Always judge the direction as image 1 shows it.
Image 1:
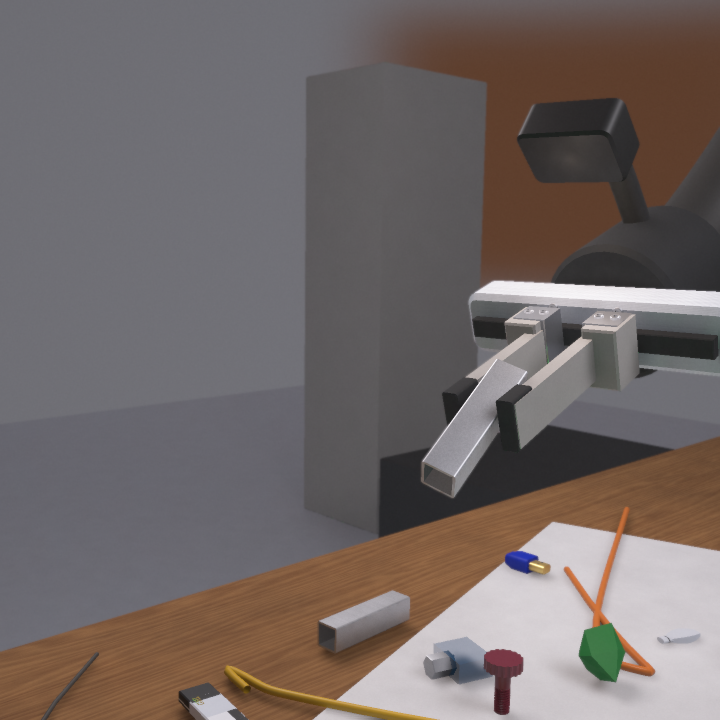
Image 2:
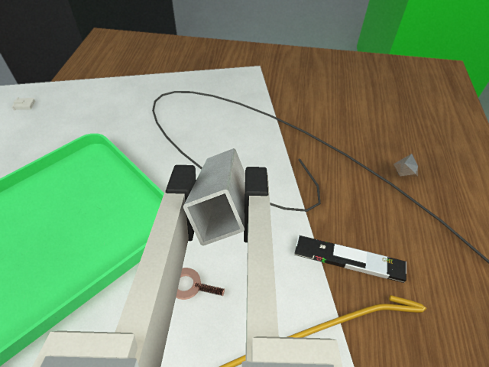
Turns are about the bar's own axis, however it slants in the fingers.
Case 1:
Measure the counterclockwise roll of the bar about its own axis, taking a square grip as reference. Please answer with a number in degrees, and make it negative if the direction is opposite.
-23
